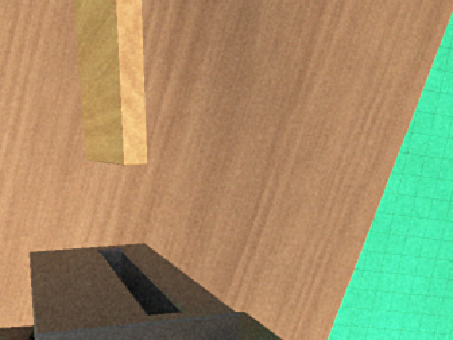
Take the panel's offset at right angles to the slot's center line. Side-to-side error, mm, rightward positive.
-4.0 mm

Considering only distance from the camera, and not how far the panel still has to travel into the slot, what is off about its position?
It is too far from the camera

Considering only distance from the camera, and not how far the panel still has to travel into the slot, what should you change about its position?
Move it closer to the camera

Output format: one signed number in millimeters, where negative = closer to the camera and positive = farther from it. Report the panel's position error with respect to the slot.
7.4
